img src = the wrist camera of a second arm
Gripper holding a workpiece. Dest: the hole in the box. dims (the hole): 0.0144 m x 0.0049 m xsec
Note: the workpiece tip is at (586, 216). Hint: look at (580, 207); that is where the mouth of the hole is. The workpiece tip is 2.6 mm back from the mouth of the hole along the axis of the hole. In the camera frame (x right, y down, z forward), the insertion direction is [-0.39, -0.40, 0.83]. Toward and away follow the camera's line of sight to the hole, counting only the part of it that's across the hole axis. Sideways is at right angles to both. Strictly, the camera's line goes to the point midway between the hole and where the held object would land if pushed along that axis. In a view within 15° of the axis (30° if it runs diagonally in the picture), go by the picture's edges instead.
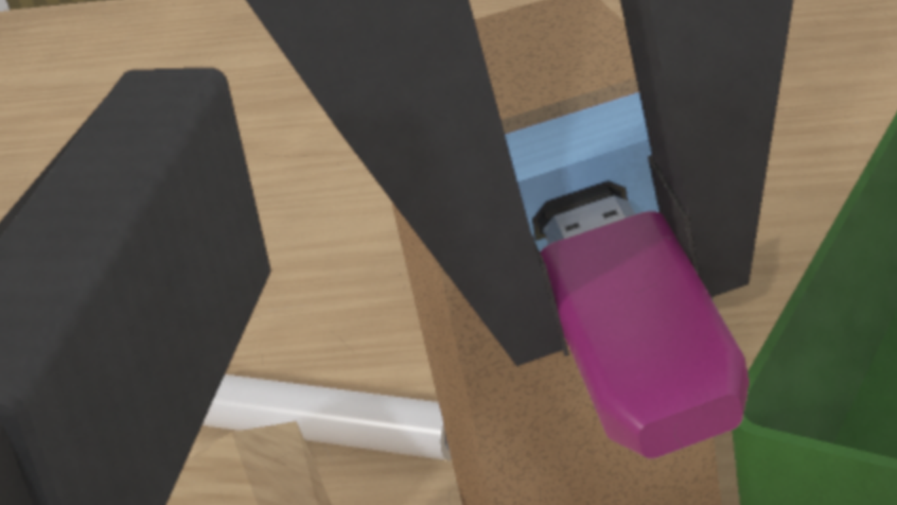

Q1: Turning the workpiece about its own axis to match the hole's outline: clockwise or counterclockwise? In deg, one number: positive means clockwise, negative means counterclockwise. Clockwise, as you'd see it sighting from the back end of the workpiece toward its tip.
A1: +4.5
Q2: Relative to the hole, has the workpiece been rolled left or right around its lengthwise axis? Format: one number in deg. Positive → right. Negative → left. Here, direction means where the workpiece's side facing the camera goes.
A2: -4.5
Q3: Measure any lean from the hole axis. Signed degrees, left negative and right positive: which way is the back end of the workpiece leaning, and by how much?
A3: -6.6°
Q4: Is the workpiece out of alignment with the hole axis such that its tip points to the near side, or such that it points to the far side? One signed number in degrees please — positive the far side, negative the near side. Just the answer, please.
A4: -0.5
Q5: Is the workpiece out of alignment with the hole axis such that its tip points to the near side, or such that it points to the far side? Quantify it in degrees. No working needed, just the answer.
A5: Near side, 0.5 degrees
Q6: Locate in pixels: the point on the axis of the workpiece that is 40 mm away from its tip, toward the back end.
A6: (669, 383)
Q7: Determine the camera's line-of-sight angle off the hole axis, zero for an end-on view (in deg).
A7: 37.0 degrees
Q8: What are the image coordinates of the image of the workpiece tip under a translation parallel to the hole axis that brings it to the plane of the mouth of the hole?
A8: (580, 208)
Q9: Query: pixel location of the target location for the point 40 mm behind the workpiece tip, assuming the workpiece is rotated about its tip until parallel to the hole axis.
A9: (696, 361)
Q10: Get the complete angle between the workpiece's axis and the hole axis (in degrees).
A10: 6.7 degrees
